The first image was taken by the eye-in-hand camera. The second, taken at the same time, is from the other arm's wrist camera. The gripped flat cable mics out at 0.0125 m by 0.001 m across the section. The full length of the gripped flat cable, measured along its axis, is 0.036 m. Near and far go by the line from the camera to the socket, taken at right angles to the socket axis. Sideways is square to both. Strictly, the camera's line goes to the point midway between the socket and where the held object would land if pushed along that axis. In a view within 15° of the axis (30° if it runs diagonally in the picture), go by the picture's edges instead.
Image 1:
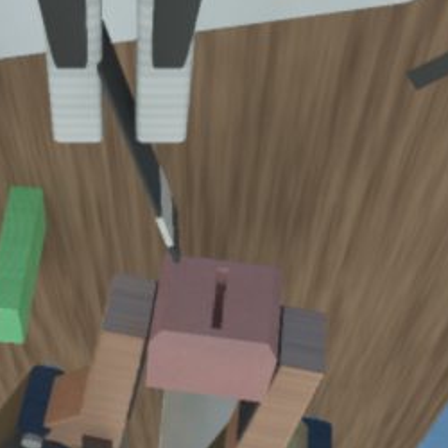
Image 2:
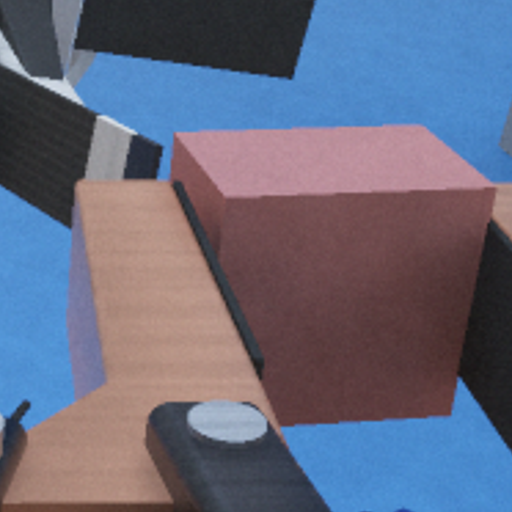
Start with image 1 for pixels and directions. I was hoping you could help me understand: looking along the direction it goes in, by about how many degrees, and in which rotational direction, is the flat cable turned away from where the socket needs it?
9° counterclockwise

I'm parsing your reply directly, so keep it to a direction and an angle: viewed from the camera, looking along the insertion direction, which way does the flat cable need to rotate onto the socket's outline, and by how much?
clockwise 9°

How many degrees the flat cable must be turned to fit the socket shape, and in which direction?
9° clockwise

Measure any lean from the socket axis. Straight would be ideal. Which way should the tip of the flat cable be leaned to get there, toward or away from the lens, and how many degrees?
Away from the lens, 2°

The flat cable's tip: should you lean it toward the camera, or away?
away

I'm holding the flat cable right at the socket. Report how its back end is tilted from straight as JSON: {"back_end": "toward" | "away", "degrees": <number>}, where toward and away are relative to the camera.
{"back_end": "away", "degrees": 2}

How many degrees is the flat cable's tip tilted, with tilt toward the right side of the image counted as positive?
20°

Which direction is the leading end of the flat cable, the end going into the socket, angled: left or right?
right

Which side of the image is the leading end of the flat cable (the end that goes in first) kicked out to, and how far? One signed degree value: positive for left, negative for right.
-20°

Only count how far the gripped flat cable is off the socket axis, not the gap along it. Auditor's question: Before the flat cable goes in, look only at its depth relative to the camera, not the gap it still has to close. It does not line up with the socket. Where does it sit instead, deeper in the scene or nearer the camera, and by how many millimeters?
Deeper in the scene, 2.4 mm

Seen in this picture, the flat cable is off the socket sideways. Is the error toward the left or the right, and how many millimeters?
Toward the left, 8.8 mm
